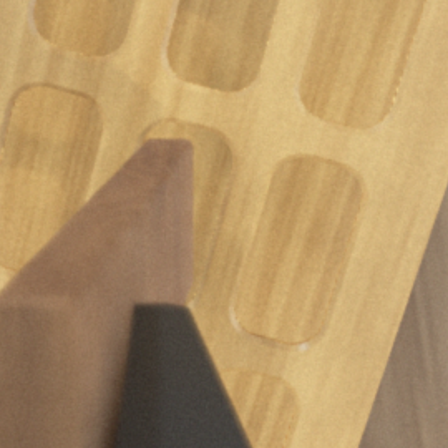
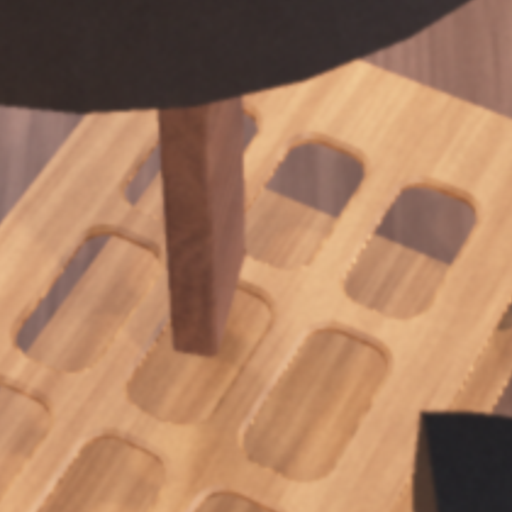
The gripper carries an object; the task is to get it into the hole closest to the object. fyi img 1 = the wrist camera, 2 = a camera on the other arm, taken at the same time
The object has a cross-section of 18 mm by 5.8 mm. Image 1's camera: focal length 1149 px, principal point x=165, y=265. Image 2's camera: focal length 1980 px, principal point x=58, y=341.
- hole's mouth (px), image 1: x=169, y=220
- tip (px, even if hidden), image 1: x=169, y=213
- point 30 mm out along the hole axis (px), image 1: x=152, y=288
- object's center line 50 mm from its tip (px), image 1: x=83, y=354
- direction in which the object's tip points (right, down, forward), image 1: [0.13, -0.26, 0.96]
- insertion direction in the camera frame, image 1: [0.06, -0.26, 0.96]
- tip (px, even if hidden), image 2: x=209, y=301
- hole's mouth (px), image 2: x=200, y=347
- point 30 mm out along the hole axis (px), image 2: x=211, y=192
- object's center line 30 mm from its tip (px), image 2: x=203, y=135
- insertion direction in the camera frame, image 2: [0.01, 0.60, 0.80]
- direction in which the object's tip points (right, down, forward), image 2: [0.09, 0.62, 0.78]
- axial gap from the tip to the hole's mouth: 0.007 m
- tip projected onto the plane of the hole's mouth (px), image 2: x=207, y=333
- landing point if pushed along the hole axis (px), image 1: x=172, y=201
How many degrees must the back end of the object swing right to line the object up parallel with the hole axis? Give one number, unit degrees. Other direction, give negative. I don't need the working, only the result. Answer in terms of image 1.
4
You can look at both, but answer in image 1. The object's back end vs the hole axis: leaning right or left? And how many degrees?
left, 4°
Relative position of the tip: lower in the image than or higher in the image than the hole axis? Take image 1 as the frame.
higher
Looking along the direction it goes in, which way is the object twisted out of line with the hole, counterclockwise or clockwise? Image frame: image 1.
It's twisted 15° counterclockwise out of line.
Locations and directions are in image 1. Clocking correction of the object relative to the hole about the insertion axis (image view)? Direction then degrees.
CW 15 deg
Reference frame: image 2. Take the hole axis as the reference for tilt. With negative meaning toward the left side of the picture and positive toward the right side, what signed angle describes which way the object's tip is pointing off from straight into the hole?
+4°
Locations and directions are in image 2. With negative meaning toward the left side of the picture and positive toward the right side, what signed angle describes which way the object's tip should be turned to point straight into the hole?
-4°
